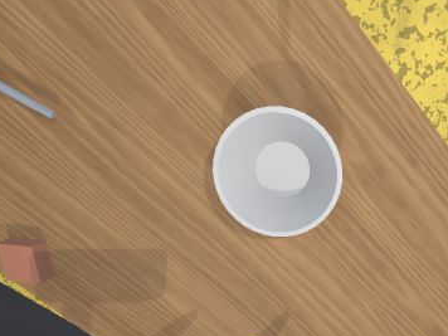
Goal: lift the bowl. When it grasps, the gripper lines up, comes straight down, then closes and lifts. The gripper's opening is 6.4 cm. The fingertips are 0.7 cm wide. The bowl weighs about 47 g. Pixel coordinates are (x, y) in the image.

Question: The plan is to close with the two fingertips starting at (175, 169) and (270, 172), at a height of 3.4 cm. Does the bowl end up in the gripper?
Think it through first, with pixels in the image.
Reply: Way in: clear.
Between the pads: nothing. They close 0.2 cm short of it.
Answer: No
